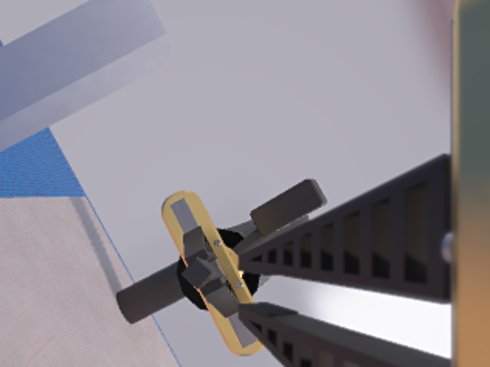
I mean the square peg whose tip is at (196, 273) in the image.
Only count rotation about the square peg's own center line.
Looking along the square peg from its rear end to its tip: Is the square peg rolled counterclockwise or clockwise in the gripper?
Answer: Clockwise
